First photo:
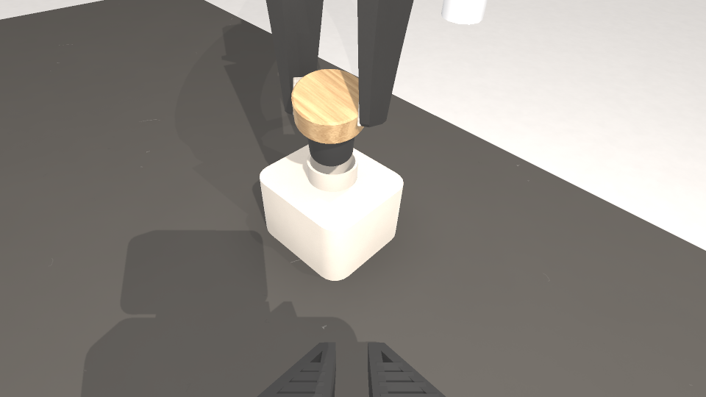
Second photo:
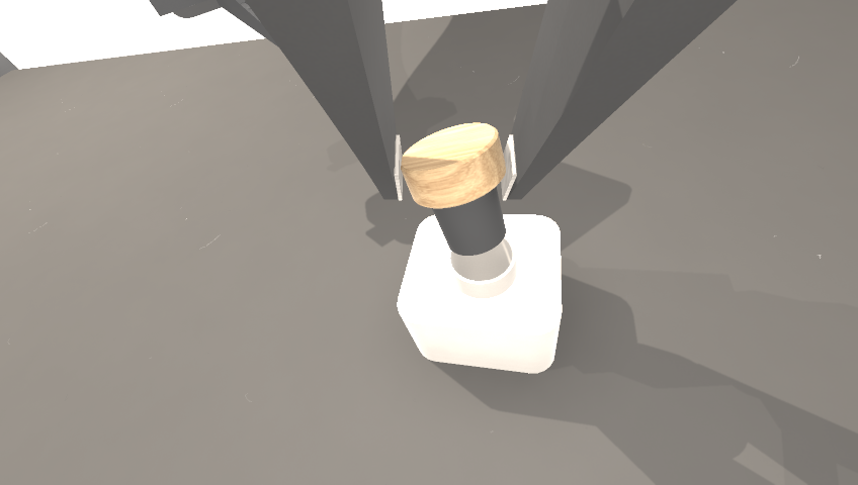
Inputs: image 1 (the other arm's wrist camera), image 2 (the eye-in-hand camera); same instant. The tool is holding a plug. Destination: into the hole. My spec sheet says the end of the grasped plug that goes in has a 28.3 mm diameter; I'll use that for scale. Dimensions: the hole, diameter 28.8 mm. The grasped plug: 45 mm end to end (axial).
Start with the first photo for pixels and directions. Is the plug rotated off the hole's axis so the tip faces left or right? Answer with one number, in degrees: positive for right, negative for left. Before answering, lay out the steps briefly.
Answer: Tip at (331, 148)
30 mm back along its center line: (330, 114)
If it were straight, that would be at (331, 104)
The difference has a component of 1.1 px left
At about 1.82 px/mm, that's 1.1 / 1.82 = 0.6 mm
Its top leans asin(0.6 / 30) = 1° that way, so its tip points right
Answer: 1
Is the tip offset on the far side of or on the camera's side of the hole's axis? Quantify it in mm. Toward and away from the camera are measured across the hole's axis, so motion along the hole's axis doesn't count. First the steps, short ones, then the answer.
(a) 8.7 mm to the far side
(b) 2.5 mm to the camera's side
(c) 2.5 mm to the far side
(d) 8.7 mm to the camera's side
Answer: The first photo: tip at (331, 148), hole at (332, 160)
The second photo: tip at (476, 236), hole at (480, 255)
Let g be the gap along the axis, d the offset away from the first photo's camera, and s the offset to the right in the first photo
s ≈ -0.8 mm
In the first photo it looks 7.1 mm out along the axis: 0.79 g + 0.61 d = 7.1
In the second photo it looks 8.6 mm out along the axis: 0.6 g - 0.68 d - 0.42 s = 8.6
Solving: g = 10.9 mm, d = -2.5 mm
Answer: b
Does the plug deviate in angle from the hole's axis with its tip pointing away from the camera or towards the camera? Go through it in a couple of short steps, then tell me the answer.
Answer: Tip at (331, 148)
30 mm back along its center line: (330, 114)
If it were straight, that would be at (331, 104)
The difference has a component of 8.1 px towards the camera
At about 0.94 px/mm, that's 8.1 / 0.94 = 8.6 mm
Its top leans asin(8.6 / 30) = 17° that way, so its tip points away from the camera
Answer: Away
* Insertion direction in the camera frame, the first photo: [-0.04, 0.73, 0.68]
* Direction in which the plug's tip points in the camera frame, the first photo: [-0.03, 0.51, 0.86]
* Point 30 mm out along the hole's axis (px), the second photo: (474, 211)
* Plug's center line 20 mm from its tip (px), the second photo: (464, 199)
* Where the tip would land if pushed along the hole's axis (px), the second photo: (478, 250)
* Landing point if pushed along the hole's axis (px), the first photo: (331, 162)
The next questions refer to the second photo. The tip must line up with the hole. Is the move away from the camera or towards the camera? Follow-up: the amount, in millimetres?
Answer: 2.7 mm towards
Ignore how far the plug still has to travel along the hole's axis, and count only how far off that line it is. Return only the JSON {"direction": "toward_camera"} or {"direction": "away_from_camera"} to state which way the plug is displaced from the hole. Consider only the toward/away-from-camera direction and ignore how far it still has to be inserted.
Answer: {"direction": "away_from_camera"}
